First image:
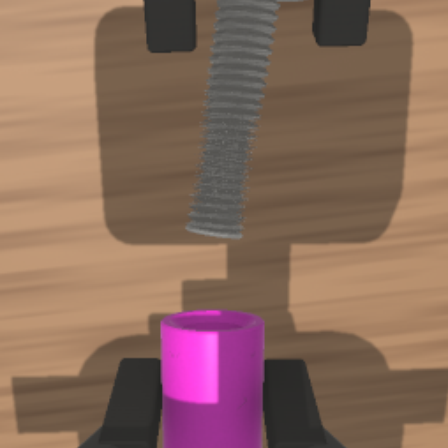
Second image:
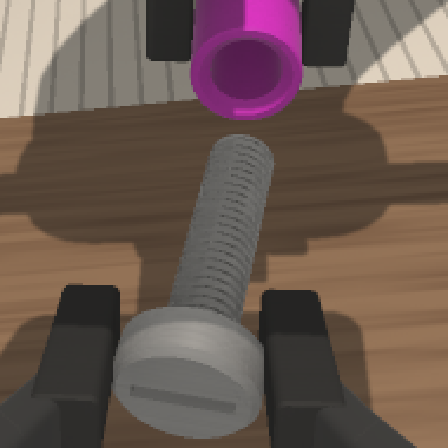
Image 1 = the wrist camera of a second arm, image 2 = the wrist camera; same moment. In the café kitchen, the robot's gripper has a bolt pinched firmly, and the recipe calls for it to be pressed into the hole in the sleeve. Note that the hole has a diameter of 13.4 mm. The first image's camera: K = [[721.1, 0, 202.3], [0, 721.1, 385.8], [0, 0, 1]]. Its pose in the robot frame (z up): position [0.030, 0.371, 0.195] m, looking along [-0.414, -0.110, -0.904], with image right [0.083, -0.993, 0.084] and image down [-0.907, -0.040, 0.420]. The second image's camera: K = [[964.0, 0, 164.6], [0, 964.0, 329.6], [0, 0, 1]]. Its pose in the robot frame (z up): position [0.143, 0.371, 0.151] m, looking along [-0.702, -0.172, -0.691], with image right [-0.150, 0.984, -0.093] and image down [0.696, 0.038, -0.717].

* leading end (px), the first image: (213, 233)
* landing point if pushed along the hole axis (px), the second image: (243, 101)
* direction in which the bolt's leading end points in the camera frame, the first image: [-0.15, 0.94, 0.30]
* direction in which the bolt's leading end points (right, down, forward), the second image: [0.21, -0.77, 0.60]
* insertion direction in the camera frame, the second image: [0.07, -0.78, 0.63]
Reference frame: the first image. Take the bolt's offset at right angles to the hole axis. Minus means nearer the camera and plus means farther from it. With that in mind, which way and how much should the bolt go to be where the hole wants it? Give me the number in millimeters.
-6 mm
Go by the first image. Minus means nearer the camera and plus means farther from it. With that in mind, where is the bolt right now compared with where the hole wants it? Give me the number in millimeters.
+6 mm
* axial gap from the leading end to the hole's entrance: 16 mm
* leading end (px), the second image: (242, 158)
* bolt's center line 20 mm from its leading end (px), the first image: (229, 129)
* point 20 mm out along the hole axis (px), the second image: (244, 148)
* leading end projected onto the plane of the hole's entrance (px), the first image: (213, 314)
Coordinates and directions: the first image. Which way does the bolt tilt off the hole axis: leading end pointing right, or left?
left
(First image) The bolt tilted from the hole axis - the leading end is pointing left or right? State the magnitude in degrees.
left, 8.5°
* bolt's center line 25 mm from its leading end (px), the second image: (217, 259)
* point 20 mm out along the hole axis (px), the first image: (213, 217)
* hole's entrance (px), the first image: (212, 319)
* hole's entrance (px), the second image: (246, 77)
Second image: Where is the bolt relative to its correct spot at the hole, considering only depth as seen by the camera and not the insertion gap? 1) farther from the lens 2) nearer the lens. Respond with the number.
1
